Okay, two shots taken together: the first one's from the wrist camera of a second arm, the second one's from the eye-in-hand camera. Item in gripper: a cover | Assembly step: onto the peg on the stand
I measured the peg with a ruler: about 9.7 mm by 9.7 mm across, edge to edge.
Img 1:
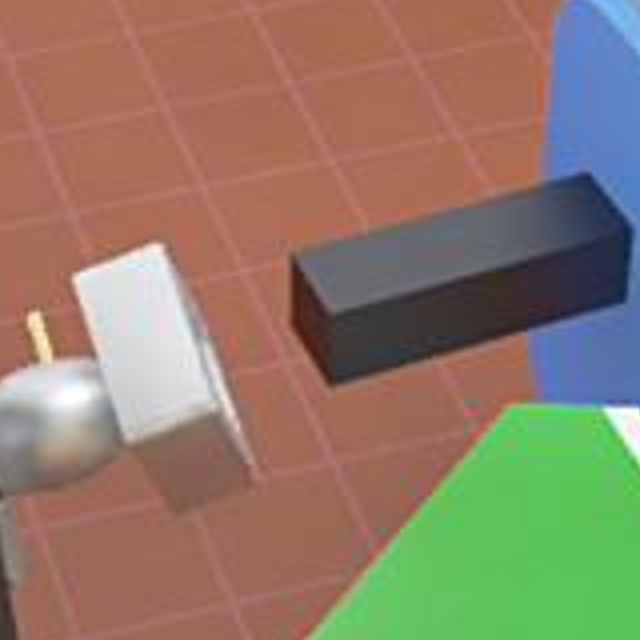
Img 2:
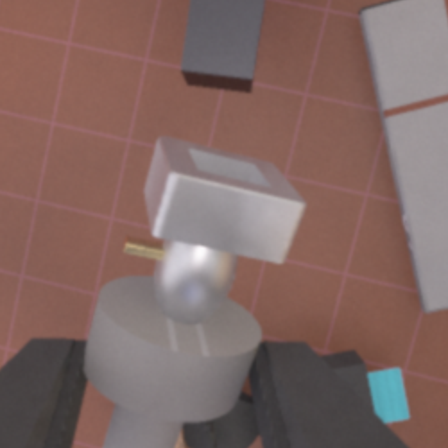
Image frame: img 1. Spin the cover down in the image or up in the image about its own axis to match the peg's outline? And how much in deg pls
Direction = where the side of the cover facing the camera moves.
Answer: Up, 16.3°

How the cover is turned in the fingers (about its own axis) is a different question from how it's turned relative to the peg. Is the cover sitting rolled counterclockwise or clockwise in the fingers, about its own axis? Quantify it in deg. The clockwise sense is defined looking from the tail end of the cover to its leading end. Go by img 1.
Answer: Clockwise, 5.9°

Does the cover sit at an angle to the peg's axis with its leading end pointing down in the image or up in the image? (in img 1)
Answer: Up

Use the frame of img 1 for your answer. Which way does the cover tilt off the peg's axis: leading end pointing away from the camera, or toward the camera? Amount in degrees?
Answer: Toward, 19.3°

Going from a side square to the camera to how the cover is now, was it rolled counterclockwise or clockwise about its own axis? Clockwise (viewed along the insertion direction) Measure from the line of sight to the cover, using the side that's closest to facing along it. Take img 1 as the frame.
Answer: Counterclockwise

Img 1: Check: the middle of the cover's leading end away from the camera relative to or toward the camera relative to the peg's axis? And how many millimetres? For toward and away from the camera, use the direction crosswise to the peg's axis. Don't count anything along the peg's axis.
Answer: Toward, 3.2 mm

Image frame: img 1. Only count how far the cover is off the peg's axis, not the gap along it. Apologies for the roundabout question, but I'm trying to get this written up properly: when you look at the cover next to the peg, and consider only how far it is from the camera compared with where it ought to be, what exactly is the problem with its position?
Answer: It's too close to the camera

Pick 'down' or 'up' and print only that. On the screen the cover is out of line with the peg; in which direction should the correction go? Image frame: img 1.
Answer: up

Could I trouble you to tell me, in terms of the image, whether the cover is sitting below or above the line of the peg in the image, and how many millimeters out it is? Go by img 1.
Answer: Below, 1.5 mm

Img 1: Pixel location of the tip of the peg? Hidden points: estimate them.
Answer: [310, 320]

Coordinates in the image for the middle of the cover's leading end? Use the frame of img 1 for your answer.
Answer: [211, 364]

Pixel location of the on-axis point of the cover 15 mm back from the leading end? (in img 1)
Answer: [64, 420]

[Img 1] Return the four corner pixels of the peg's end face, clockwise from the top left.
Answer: [290, 252], [330, 314], [329, 388], [290, 326]

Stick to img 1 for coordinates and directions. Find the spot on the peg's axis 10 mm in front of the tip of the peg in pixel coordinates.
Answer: [214, 347]

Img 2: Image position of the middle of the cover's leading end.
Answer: [228, 167]

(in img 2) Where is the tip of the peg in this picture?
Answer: [217, 82]

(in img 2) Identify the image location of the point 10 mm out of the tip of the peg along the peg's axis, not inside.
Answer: [207, 153]

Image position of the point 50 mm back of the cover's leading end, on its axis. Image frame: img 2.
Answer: [142, 434]

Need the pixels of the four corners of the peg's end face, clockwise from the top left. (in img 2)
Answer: [180, 69], [252, 78], [251, 93], [187, 85]

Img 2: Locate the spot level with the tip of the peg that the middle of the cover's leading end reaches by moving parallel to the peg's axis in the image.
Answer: [240, 83]

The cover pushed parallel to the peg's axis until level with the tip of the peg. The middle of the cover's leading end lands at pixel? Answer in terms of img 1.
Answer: [323, 332]

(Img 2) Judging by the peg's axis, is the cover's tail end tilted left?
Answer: Yes
